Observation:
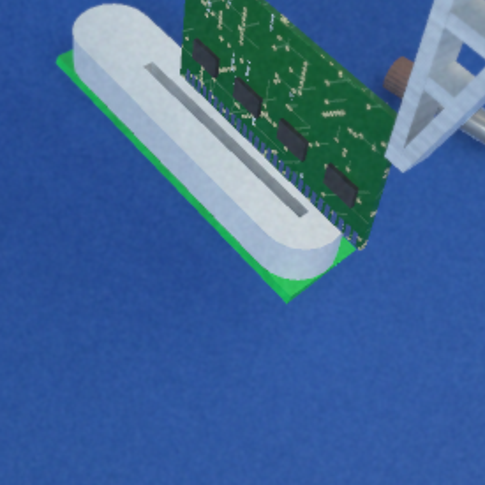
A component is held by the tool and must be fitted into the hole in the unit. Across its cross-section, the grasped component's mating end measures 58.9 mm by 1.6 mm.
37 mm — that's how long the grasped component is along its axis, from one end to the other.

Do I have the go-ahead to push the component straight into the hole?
Not yet. Move the component 10.8 mm left and 24.9 mm farther from the camera. Then slide it straight in.
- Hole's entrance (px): (221, 134)
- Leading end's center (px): (266, 155)
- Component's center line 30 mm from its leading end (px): (283, 51)
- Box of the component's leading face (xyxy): [182, 74, 362, 248]
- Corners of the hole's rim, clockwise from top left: (143, 66), (152, 61), (309, 211), (299, 218)
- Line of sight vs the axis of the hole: 42°
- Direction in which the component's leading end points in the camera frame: [-0.10, 0.71, 0.70]
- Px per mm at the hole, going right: 4.1
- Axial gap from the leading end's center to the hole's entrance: 23.8 mm
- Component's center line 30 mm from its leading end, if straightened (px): (284, 52)
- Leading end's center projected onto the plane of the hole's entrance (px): (253, 222)
